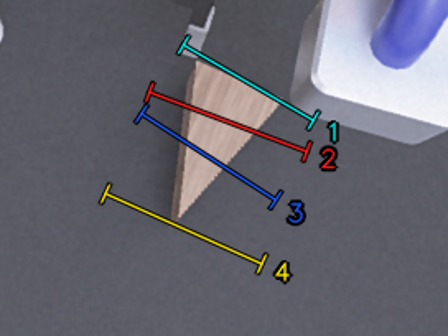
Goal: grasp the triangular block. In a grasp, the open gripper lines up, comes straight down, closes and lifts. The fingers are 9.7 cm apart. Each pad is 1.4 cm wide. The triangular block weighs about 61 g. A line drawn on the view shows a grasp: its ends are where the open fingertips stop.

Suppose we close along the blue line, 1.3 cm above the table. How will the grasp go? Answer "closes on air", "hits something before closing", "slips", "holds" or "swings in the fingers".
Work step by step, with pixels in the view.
Open fingertips: (141, 113) and (275, 200)
Way in: clear.
The fingers overlap it by 2.3 cm from their tips.
Width at the pads: 3.3 cm
Once gripped, the pads press on it about 15° from head-on.
Weight: about 61 g
Center of mass: (214, 131), 1.5 cm horizontally from the middle of where it's gripped
The pads can hold that.
Answer: holds
